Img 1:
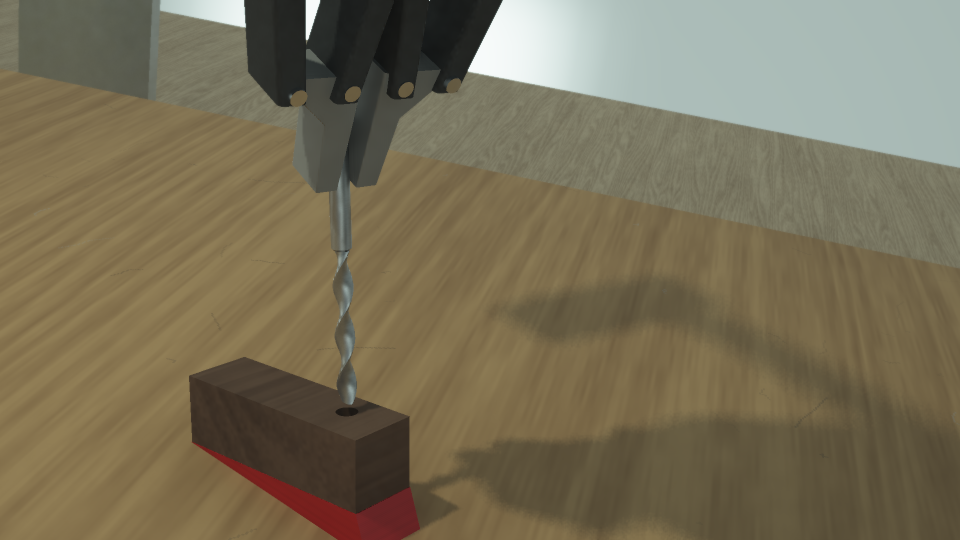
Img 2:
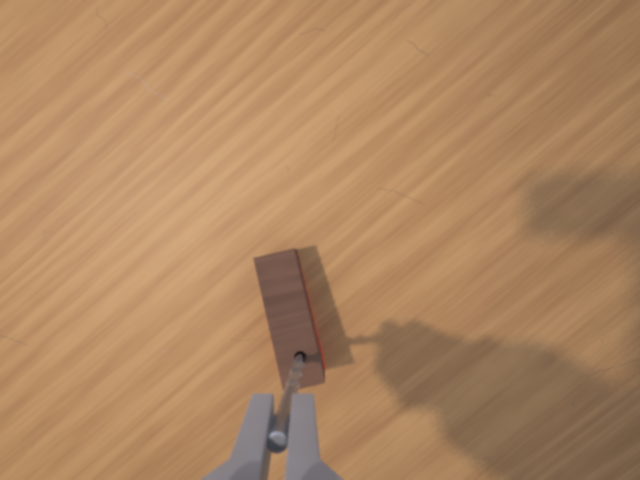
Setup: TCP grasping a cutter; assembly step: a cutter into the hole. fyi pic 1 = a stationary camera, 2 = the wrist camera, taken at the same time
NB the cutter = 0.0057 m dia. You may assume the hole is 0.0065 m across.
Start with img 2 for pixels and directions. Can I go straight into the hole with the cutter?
Yes. It's lined up and straight, so slide it straight in.
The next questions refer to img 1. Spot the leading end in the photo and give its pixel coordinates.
(347,401)
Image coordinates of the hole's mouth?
(346,411)
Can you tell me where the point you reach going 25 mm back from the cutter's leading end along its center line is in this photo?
(344,317)
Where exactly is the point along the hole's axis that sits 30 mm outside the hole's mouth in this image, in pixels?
(346,311)
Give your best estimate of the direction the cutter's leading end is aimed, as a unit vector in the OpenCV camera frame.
[0.00, 0.96, 0.28]
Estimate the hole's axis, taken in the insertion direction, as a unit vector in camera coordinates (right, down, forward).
[-0.02, 0.96, 0.28]
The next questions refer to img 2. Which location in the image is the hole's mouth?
(300,357)
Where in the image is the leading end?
(299,359)
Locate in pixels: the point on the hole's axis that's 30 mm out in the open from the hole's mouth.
(296,378)
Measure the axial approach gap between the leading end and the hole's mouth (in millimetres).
3.3
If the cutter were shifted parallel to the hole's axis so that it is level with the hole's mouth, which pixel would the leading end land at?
(300,358)
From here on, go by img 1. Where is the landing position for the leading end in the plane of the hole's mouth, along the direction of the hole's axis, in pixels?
(347,412)
